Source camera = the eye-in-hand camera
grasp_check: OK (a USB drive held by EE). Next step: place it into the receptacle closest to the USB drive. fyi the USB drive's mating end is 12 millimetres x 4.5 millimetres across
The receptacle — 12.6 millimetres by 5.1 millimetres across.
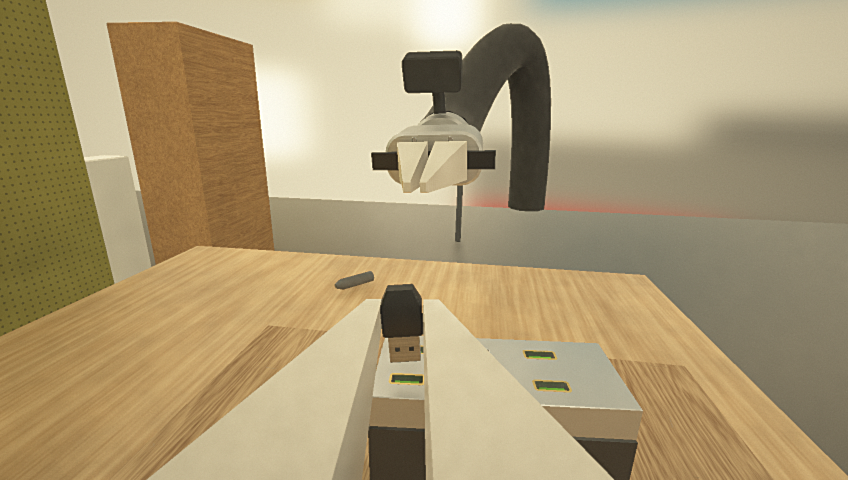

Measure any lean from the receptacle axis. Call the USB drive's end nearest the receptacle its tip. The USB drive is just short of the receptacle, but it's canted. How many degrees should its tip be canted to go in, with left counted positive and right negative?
+4.2°
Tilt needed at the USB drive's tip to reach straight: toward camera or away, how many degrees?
Away, 2.0°
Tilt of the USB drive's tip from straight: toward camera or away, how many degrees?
Toward, 2.0°
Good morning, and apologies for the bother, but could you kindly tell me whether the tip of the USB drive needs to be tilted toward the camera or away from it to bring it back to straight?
Away
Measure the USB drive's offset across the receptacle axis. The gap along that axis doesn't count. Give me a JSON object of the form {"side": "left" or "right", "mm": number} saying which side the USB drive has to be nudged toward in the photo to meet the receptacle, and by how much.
{"side": "right", "mm": 1}
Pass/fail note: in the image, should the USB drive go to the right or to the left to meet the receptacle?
To the right
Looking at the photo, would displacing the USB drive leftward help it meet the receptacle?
No
